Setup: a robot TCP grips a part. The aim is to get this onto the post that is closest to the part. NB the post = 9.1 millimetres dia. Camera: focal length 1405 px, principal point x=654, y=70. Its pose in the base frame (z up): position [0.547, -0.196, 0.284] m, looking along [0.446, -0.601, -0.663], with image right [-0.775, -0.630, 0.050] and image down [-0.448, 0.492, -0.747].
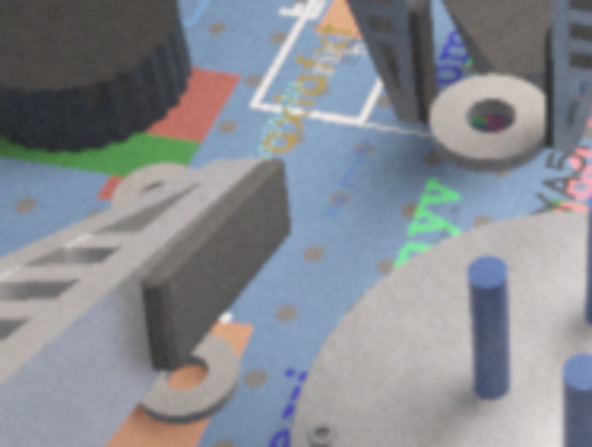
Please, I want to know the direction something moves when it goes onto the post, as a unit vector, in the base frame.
[0.00, 0.00, -1.00]
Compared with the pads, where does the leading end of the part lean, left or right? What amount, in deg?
Hard to tell from this view: somewhere between 27° left and 9° right. I'd look again from closer, or from another side.
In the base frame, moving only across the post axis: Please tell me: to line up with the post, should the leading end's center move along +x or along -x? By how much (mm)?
+x, 2.0 mm
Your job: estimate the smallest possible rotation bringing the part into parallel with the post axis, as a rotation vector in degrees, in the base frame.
[0, 0, 0]
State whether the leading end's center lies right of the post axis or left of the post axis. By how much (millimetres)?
Right, 2.1 mm
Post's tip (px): x=487, y=271
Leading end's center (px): x=491, y=131
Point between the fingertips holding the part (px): x=491, y=126
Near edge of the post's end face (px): x=488, y=287
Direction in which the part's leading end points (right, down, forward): [-0.05, 0.75, 0.66]
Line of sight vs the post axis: 40°
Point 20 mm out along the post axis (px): x=484, y=209
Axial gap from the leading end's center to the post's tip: 43.5 mm
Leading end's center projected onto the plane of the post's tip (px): x=497, y=273
